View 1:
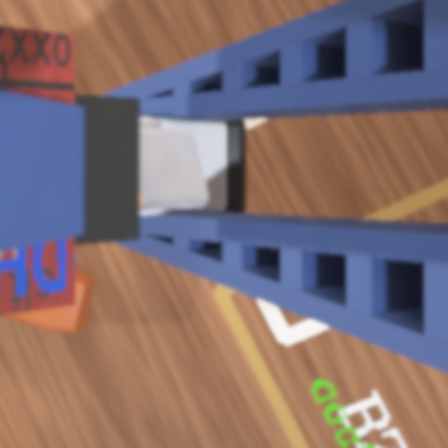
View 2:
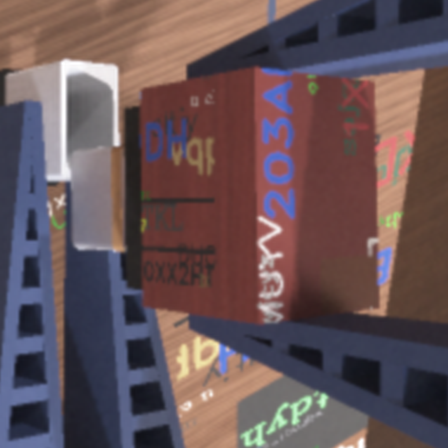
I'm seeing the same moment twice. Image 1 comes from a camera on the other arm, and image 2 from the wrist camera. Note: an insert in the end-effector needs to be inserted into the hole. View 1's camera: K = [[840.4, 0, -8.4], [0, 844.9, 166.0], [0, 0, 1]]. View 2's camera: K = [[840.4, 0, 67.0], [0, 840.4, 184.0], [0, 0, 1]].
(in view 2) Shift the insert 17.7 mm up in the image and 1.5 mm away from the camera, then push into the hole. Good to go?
Yes. It's already straight, so go ahead.
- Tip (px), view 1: (155, 167)
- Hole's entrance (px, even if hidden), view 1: (77, 166)
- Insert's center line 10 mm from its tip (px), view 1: (110, 168)
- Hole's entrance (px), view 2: (90, 120)
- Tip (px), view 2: (91, 198)
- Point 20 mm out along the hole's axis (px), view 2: (147, 112)
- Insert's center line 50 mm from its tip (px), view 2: (258, 195)
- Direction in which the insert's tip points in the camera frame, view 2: [-0.57, 0.02, 0.82]
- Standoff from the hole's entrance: 0.4 mm
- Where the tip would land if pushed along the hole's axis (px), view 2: (90, 198)
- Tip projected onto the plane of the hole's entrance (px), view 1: (156, 167)
